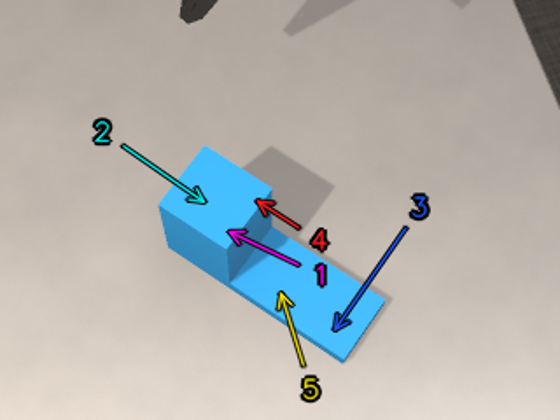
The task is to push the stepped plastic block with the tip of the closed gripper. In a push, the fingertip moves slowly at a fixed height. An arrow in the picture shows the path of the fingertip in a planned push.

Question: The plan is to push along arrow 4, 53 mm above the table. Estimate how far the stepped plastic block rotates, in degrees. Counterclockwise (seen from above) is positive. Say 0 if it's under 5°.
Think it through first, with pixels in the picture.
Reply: The push goes from (298, 227) to (258, 201).
In the picture, it goes mostly left.
The center of mass is at (236, 234). Projected to the push's height, it's at (235, 221).
The push's line passes above the center of mass.
Pushing left, above the center of mass, turns it counterclockwise.
Answer: 13
